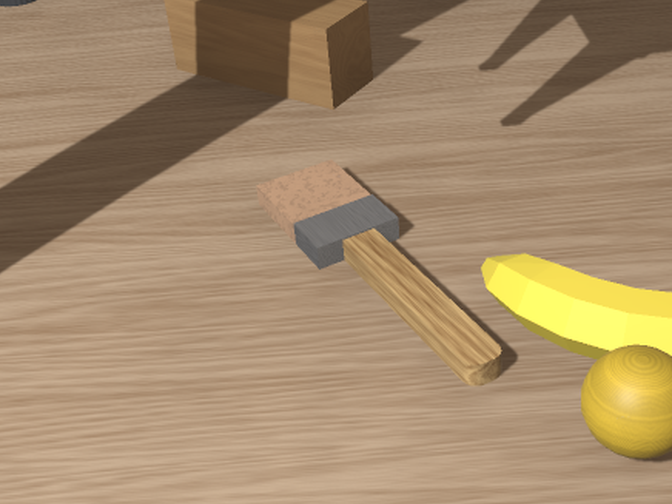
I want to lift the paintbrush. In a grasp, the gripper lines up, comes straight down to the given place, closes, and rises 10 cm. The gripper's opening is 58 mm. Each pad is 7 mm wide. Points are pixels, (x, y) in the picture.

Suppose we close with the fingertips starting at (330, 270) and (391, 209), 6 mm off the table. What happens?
It's held firmly, and lifts cleanly.
